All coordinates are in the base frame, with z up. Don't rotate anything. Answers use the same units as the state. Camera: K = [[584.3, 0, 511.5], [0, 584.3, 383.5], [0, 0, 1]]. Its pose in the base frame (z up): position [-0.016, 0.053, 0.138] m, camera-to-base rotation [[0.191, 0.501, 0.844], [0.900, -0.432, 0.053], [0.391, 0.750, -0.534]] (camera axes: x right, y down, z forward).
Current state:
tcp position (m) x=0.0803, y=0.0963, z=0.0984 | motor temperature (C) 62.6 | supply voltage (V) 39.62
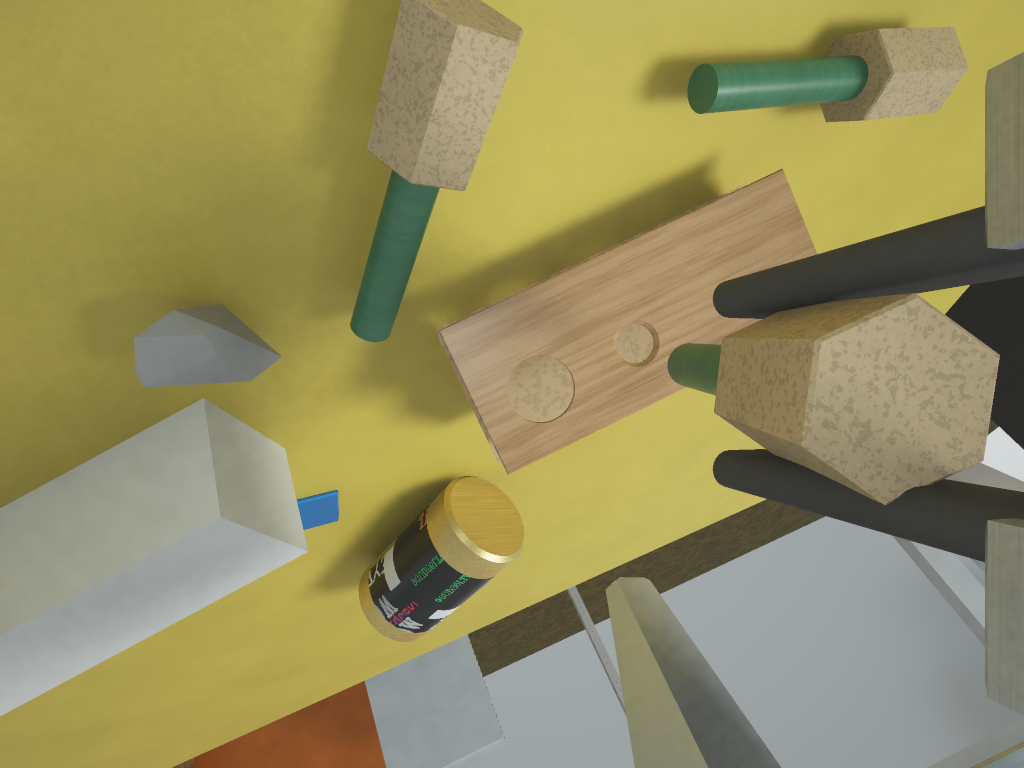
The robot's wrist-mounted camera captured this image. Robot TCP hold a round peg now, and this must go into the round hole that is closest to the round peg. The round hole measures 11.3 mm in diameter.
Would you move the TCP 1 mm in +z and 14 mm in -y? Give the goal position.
x=0.0803, y=0.0823, z=0.0994
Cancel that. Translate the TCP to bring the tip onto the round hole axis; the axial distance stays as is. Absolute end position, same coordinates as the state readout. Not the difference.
x=0.0754, y=0.0923, z=0.0921
